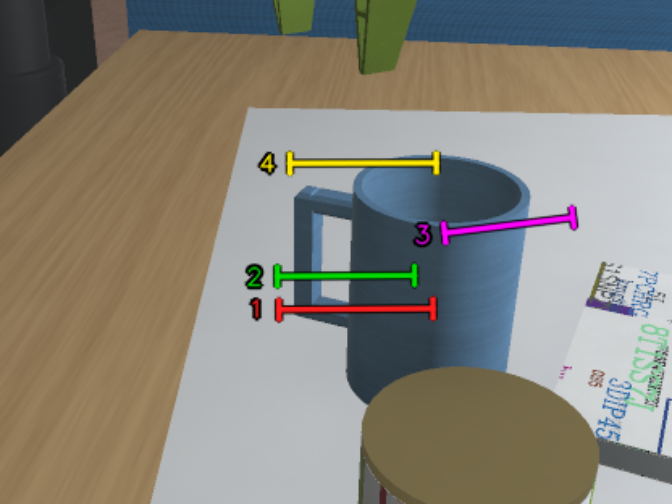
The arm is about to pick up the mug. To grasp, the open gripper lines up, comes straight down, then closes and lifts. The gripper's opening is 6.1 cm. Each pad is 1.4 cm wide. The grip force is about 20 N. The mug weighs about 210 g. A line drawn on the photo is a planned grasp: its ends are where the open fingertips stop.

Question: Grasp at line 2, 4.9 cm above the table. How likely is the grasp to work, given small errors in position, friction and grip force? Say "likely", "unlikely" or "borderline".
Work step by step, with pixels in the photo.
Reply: Open fingertips: (277, 276) and (414, 275)
Way in: clear.
The fingers overlap it by 4.6 cm from their tips.
Width at the pads: 0.6 cm
Once gripped, the pads press on it about 10° from head-on.
Weight: about 210 g
Center of mass: (417, 295), 2.8 cm horizontally from the middle of where it's gripped
The pads can hold that.
Answer: likely
